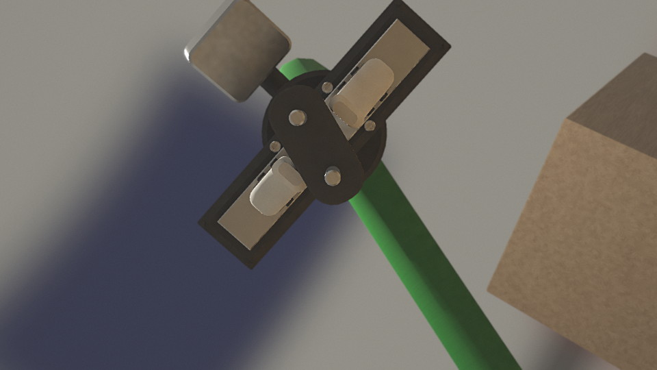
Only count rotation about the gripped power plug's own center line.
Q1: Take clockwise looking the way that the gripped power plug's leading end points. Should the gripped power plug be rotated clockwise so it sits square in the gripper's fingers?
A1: yes
